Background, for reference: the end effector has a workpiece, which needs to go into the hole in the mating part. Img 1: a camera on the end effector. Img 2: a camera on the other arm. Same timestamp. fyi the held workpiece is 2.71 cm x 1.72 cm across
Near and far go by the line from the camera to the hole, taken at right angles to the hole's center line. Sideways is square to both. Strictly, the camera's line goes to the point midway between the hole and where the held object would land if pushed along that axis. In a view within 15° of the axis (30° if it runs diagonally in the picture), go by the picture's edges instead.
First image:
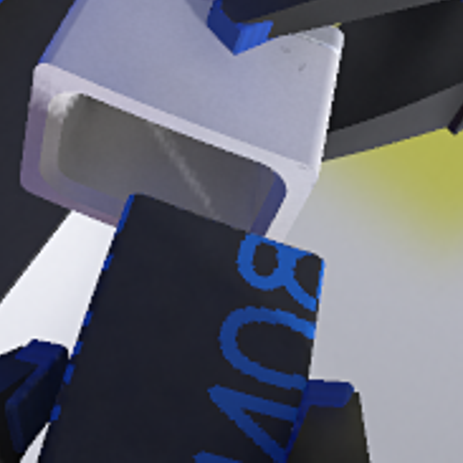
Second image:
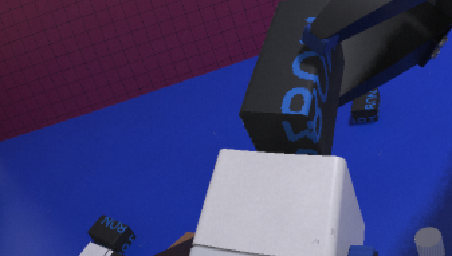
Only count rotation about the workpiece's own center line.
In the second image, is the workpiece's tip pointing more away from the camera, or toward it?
Toward
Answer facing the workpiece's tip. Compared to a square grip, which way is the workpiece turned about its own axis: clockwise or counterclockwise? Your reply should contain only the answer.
Counterclockwise
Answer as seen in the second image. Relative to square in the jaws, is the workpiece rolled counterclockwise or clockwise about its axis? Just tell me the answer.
Counterclockwise
